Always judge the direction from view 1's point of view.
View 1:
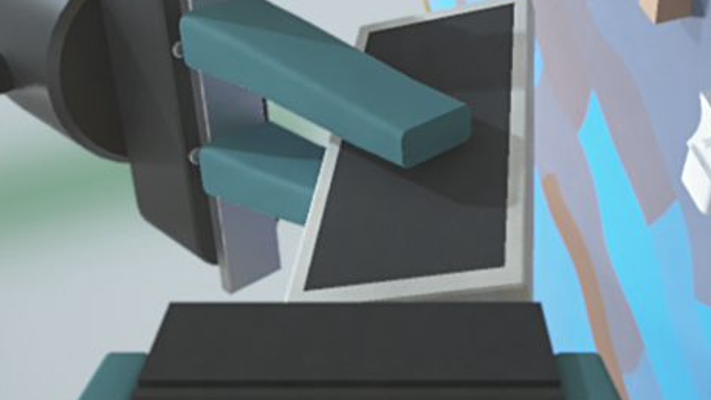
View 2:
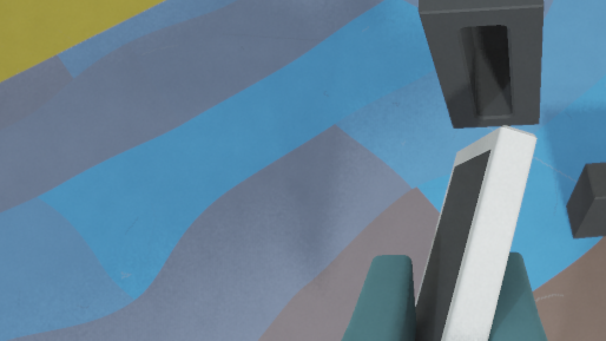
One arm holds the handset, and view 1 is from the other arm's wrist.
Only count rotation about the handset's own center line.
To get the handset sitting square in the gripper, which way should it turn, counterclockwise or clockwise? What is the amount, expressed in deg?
Clockwise, 13 degrees
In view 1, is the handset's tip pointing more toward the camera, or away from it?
Toward
